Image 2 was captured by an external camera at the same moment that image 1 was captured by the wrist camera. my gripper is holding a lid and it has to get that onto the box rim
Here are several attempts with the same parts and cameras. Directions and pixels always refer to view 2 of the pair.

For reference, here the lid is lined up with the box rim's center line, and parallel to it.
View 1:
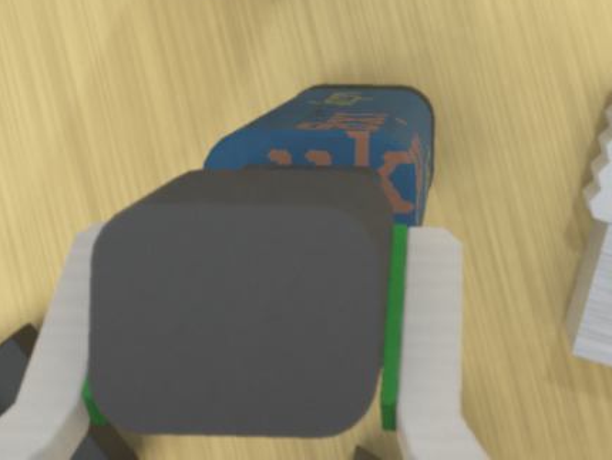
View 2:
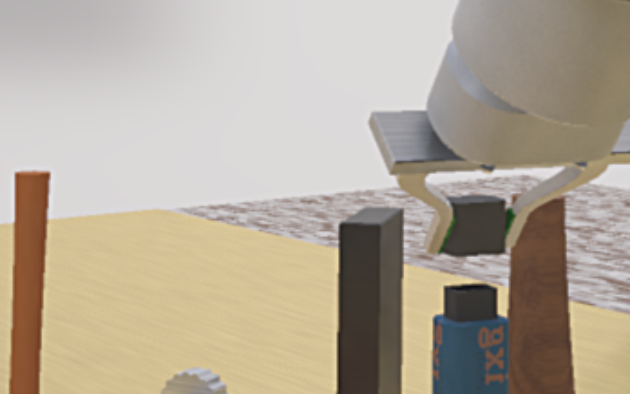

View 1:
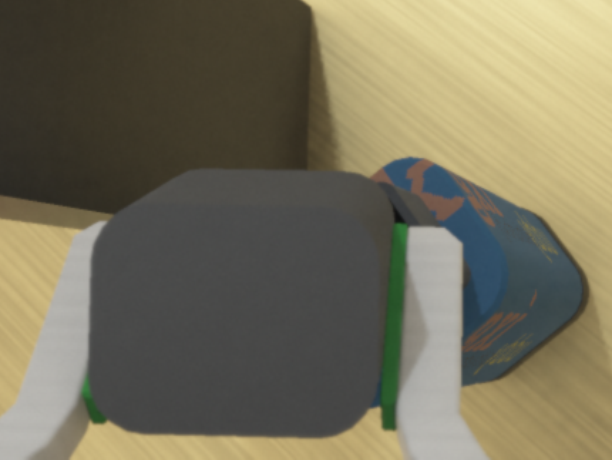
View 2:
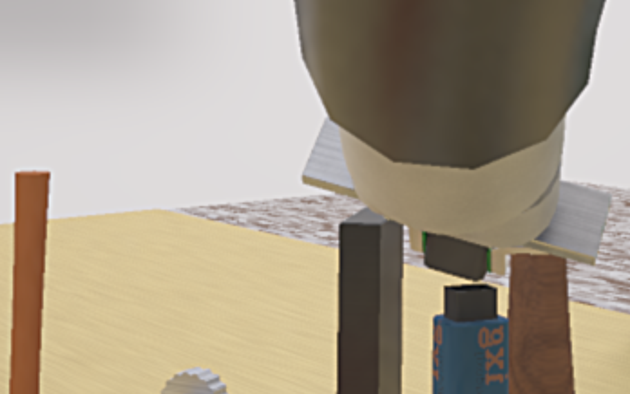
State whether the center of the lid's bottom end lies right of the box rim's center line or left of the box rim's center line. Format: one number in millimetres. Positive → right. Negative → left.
-5.0
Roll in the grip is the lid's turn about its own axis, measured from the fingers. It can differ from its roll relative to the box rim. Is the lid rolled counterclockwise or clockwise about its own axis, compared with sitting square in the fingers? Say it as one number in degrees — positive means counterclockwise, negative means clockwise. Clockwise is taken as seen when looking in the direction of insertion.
0
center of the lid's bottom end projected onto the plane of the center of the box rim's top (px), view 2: [456, 285]
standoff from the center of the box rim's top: 7.1 mm

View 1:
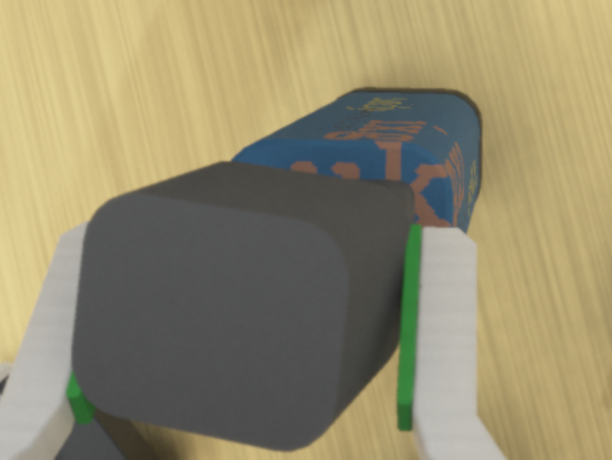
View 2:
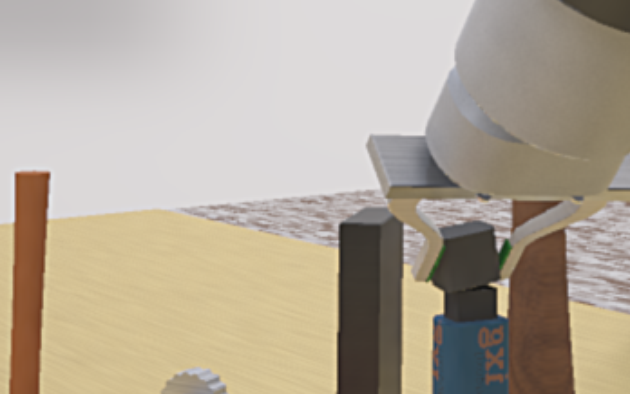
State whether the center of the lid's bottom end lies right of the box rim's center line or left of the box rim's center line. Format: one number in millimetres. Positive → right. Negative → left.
-1.5
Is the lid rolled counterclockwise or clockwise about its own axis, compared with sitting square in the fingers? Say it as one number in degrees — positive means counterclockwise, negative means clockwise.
-5
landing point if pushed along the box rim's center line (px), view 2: [466, 287]
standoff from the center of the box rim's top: 1.9 mm
